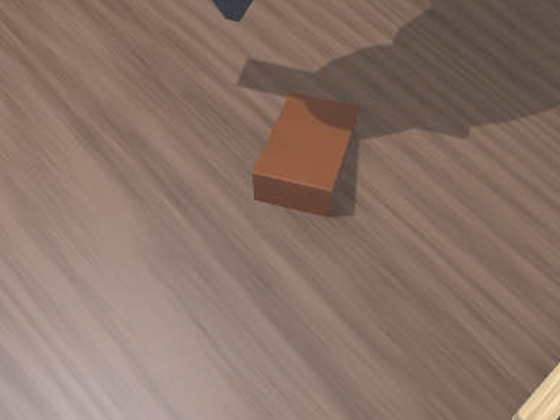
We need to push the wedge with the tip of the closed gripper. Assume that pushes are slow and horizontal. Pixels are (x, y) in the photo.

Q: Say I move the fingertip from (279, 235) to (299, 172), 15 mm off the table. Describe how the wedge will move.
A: It slides along with almost no turn.
